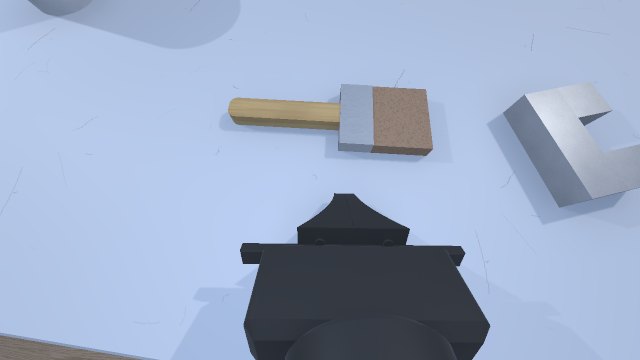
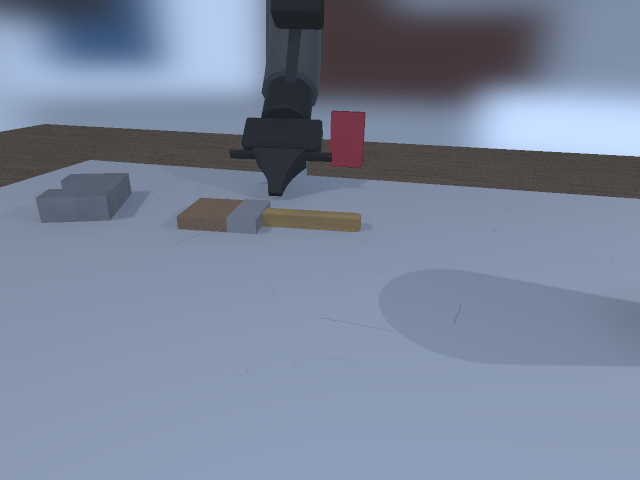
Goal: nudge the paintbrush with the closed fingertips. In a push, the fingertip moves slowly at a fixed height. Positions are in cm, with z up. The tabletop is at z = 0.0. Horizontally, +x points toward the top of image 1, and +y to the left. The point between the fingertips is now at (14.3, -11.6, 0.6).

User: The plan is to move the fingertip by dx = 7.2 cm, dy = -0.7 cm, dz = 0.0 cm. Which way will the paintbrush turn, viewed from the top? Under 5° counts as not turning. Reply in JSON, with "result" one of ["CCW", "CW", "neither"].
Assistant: {"result": "neither"}

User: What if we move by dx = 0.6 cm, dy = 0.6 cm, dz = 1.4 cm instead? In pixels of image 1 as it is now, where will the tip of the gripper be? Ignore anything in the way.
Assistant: (336, 182)
